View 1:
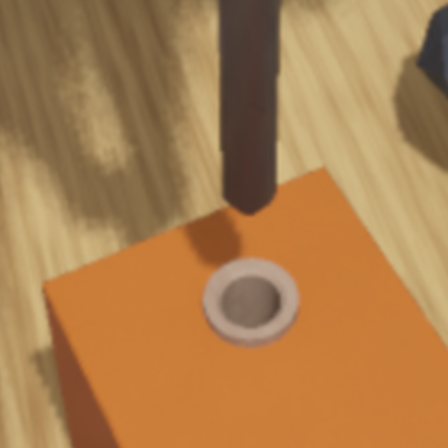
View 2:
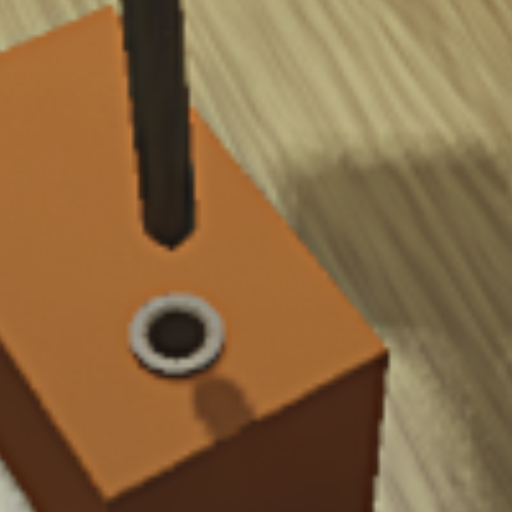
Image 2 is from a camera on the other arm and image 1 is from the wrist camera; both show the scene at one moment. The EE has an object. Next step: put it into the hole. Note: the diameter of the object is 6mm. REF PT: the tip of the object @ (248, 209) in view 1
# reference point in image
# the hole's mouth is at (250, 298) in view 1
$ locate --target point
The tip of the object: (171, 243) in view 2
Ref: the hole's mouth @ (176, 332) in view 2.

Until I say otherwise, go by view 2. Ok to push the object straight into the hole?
Yes. It's lined up and straight, so slide it straight in.
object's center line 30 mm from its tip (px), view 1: (249, 19)
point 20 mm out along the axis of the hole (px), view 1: (248, 192)
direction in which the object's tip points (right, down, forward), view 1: [-0.02, 0.72, 0.69]
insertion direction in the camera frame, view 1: [0.00, 0.72, 0.69]
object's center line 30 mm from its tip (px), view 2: (155, 59)
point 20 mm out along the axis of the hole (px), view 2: (170, 228)
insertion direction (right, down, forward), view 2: [-0.02, 0.62, 0.78]
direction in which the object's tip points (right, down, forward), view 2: [0.00, 0.62, 0.78]
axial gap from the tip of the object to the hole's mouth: 17.1 mm
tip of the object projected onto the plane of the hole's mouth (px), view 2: (176, 331)
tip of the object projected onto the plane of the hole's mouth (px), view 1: (250, 298)

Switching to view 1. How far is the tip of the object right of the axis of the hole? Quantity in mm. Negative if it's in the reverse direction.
0.0
